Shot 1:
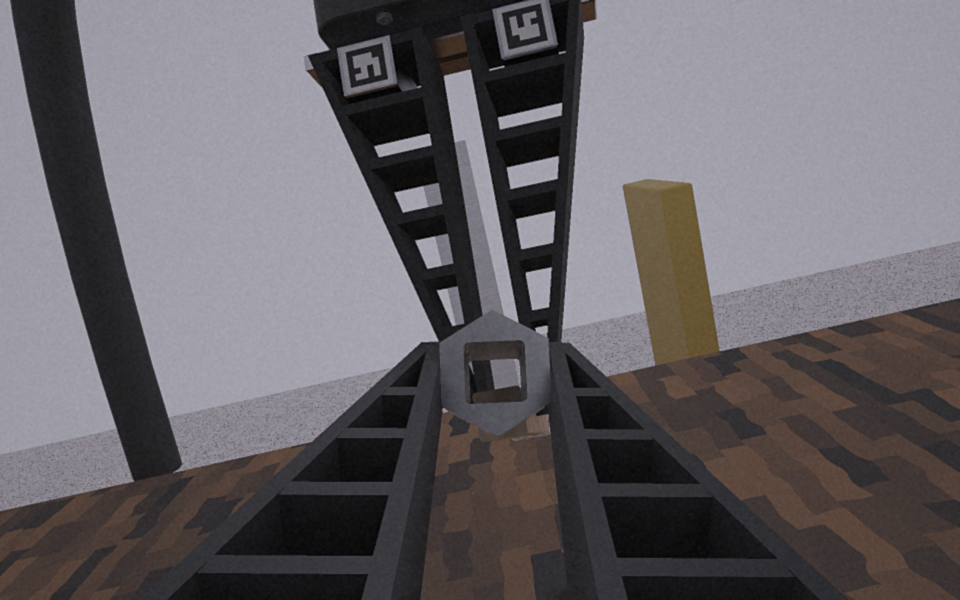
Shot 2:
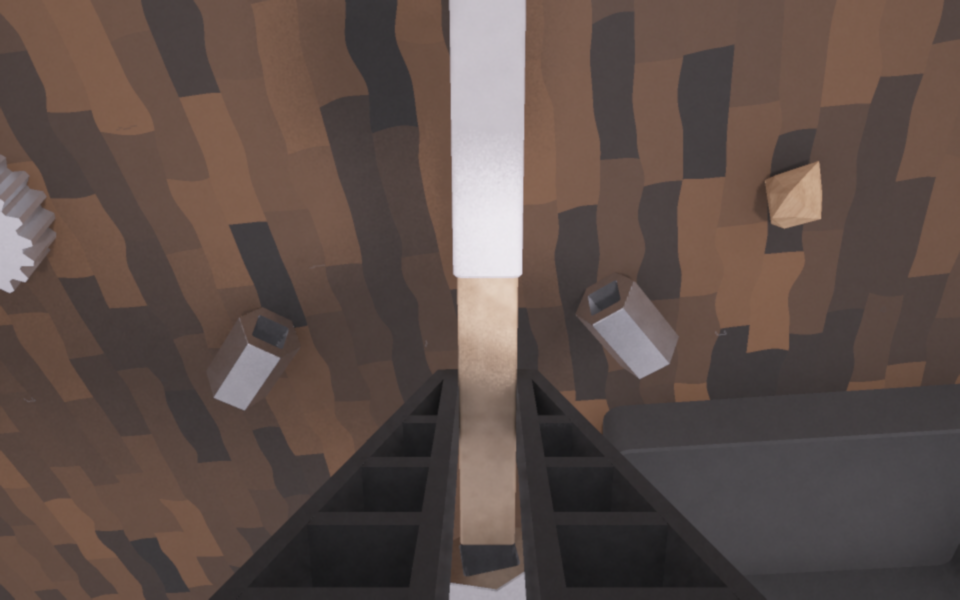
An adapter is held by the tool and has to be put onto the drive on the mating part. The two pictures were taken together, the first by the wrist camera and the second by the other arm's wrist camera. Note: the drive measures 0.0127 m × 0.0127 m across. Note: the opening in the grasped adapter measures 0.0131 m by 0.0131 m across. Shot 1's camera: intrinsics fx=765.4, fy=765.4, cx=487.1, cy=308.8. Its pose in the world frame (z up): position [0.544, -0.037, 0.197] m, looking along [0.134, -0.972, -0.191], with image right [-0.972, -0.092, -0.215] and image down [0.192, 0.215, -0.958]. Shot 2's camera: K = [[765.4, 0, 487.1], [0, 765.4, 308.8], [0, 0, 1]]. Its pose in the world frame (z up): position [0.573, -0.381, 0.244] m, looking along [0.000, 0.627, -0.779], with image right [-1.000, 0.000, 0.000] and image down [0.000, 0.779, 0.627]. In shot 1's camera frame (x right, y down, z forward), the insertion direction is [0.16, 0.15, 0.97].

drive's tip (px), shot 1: x=499, y=413
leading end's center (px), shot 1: x=495, y=385
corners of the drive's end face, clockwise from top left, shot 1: x=472, y=393, x=519, y=384, x=528, y=433, x=480, y=442
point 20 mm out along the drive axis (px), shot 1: x=487, y=411
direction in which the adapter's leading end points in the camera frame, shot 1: [0.01, 0.18, 0.98]
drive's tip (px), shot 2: x=487, y=529
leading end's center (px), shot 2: x=488, y=554
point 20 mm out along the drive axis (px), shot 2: x=487, y=598
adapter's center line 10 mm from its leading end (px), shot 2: x=495, y=590
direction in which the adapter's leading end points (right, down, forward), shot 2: [-0.16, -0.94, -0.30]
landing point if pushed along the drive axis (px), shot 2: x=488, y=546
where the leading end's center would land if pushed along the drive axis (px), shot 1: x=496, y=385
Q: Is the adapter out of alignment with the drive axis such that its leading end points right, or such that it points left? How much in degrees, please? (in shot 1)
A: left, 8.9°
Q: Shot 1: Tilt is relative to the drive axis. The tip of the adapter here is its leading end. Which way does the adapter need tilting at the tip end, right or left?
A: Right
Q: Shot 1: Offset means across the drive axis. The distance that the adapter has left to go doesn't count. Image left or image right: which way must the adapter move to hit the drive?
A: Image right
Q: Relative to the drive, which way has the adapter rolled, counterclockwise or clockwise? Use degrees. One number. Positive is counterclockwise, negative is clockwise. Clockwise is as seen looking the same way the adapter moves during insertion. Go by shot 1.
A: -7.1
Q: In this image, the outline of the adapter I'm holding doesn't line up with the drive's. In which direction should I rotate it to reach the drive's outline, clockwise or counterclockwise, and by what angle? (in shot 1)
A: Counterclockwise, 7.1°.
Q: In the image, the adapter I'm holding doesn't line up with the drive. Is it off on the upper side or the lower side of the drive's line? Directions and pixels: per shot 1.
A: upper
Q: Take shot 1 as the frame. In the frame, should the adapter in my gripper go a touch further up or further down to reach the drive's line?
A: down
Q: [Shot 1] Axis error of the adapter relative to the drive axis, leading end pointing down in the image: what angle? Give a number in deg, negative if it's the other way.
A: +1.4
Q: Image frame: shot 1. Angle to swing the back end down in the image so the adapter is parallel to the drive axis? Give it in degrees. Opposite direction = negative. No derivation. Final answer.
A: +1.4
